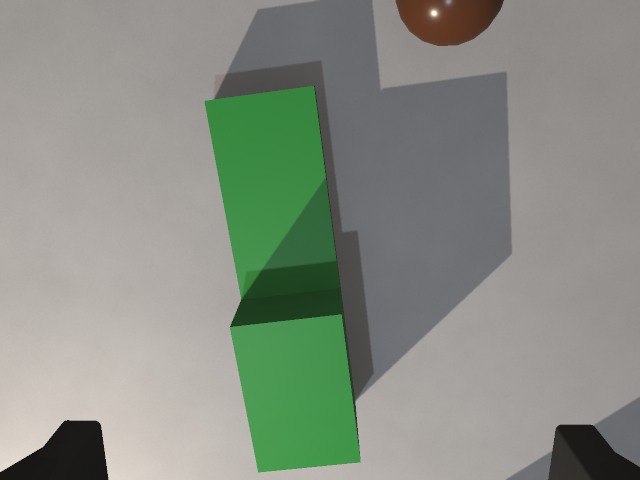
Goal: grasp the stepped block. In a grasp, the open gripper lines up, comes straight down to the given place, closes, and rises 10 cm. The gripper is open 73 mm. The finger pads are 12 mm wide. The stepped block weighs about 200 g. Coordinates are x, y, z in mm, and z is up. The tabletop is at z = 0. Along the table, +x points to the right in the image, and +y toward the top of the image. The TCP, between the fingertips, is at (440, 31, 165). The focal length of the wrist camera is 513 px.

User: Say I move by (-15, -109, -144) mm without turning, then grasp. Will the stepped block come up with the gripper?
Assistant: No

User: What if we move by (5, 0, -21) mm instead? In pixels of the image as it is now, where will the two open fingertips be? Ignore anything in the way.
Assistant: (170, 388) and (529, 390)

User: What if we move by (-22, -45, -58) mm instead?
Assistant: (132, 449) and (375, 451)

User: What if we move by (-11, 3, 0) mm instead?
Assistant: (38, 443) and (483, 447)

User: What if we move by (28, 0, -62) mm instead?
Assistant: (295, 308) and (557, 309)

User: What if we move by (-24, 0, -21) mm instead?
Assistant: (35, 386) and (389, 388)

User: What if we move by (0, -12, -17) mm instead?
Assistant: (148, 450) and (507, 453)
